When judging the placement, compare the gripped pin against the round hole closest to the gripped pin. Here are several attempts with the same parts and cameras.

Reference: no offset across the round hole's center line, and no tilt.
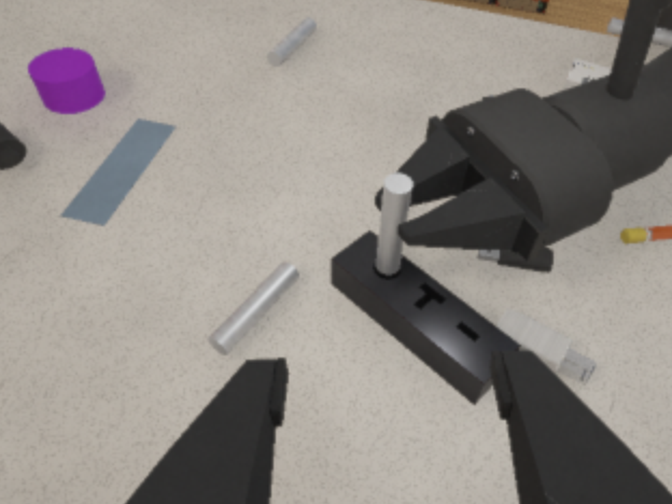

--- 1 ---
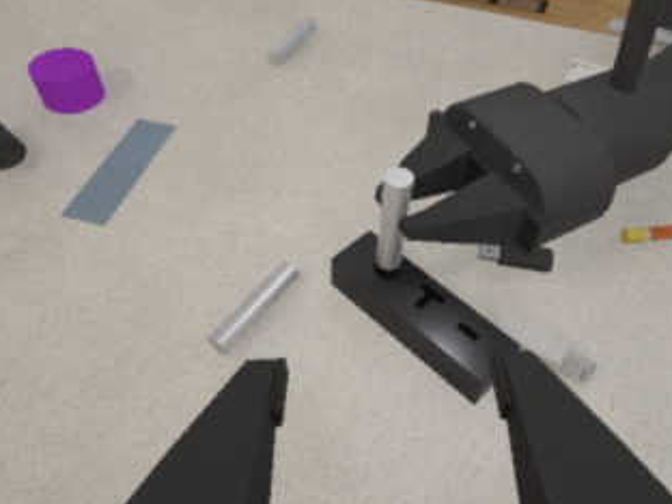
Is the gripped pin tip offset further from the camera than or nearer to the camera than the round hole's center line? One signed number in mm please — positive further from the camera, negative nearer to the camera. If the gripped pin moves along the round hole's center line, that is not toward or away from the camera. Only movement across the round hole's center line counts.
0

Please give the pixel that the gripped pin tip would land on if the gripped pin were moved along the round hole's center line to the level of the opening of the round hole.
[387, 268]

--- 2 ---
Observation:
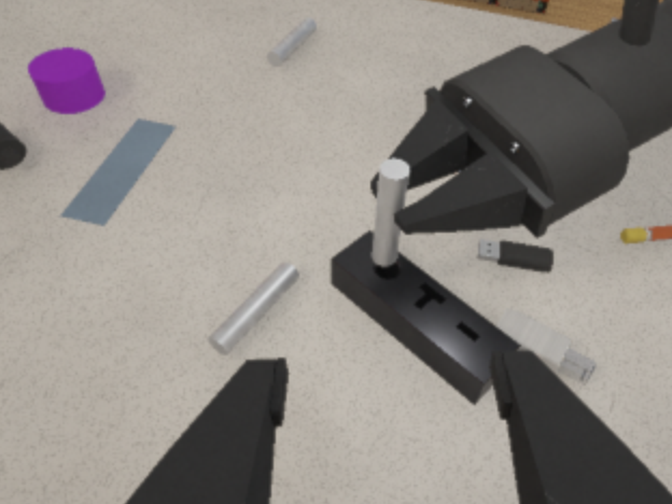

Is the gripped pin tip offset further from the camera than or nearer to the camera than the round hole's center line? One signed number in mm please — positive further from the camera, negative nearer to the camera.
-4

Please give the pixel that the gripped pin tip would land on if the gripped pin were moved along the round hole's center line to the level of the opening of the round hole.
[382, 273]

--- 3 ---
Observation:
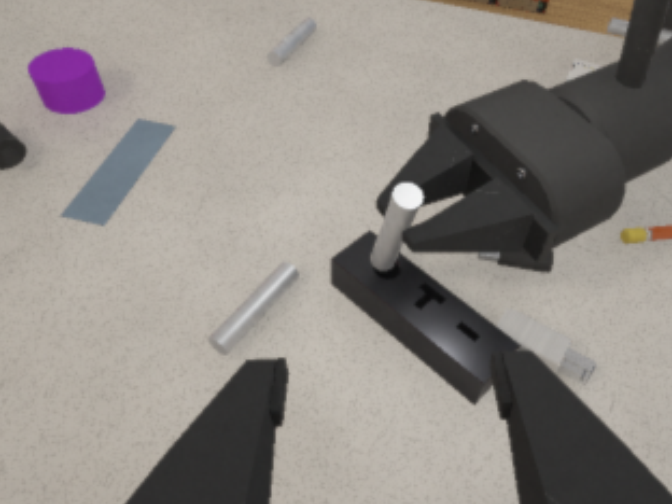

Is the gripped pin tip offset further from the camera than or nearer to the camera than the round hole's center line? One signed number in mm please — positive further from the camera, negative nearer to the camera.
-2

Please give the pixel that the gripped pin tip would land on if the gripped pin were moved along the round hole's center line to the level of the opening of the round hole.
[381, 270]
